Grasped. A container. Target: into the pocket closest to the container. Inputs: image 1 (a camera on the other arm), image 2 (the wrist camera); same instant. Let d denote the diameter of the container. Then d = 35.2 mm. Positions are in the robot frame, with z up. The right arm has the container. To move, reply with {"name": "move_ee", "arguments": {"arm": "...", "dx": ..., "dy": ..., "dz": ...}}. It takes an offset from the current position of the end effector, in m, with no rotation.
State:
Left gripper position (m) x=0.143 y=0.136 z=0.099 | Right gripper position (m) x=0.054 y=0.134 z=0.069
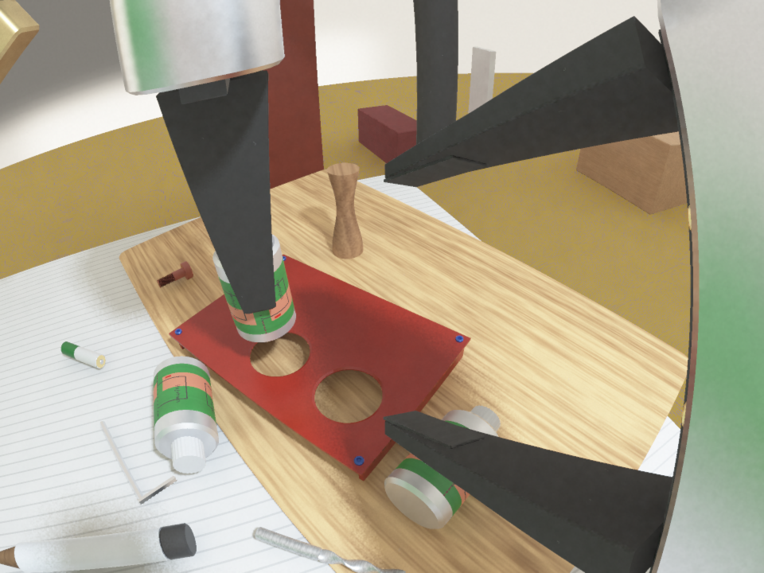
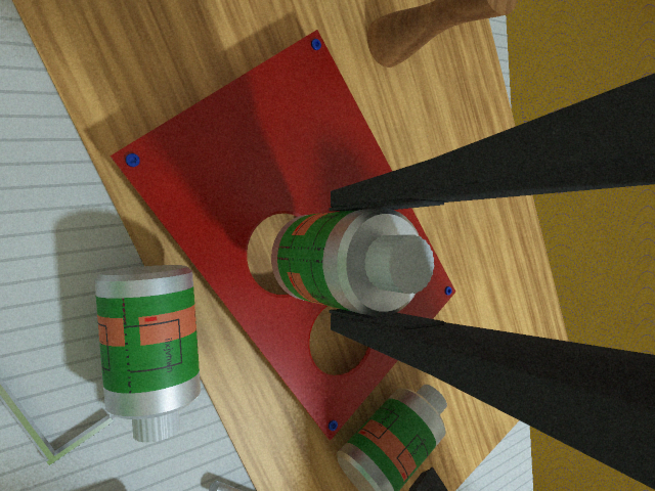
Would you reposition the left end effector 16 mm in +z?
{"name": "move_ee", "arguments": {"arm": "left", "dx": 0.000, "dy": 0.000, "dz": 0.016}}
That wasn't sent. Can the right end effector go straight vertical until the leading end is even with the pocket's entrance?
{"name": "move_ee", "arguments": {"arm": "right", "dx": 0.000, "dy": 0.000, "dz": -0.026}}
